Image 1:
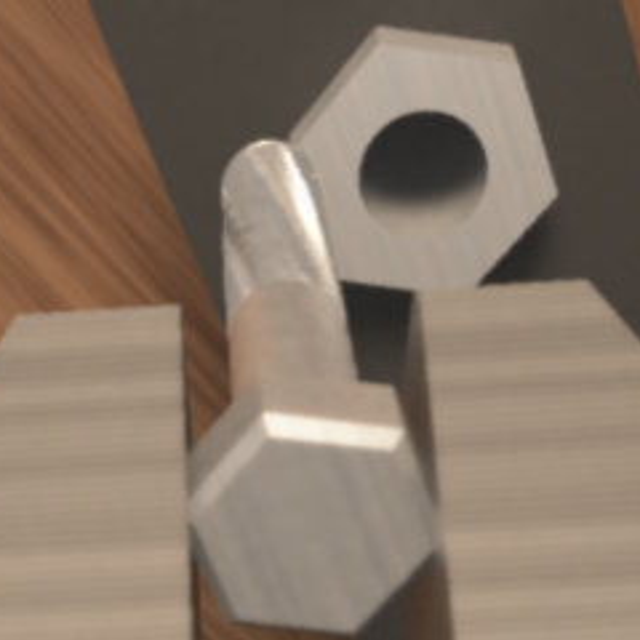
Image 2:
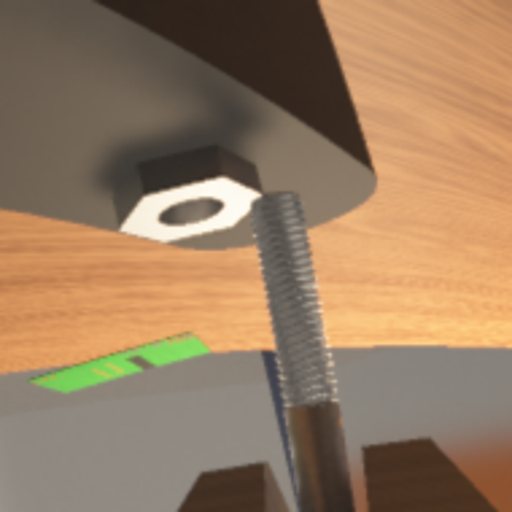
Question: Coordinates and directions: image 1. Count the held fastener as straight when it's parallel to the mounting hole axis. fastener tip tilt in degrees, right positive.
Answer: -4

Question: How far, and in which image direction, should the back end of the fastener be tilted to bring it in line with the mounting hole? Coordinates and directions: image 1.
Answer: 4° to the left

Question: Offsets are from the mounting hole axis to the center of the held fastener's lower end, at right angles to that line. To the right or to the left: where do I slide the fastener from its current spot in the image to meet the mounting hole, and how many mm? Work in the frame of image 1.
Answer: To the right, 8 mm

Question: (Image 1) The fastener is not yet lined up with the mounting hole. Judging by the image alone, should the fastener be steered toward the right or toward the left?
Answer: Toward the right
